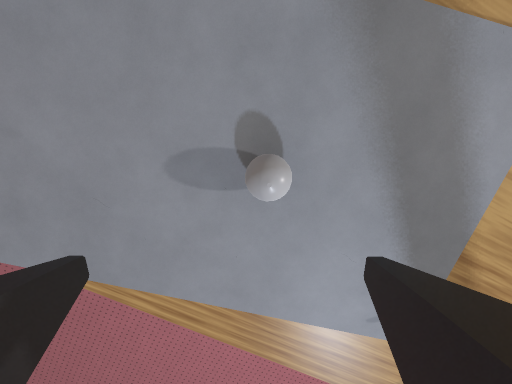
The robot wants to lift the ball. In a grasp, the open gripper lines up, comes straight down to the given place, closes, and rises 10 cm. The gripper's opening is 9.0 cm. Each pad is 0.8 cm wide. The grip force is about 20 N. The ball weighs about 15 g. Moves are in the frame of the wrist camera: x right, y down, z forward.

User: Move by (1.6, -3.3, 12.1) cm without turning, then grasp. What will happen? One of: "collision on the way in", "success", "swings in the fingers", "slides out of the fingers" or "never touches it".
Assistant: success

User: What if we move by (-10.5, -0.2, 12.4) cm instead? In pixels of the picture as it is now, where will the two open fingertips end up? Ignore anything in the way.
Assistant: (49, 221) and (165, 221)

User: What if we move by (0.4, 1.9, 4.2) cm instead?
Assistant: (149, 282) and (338, 282)
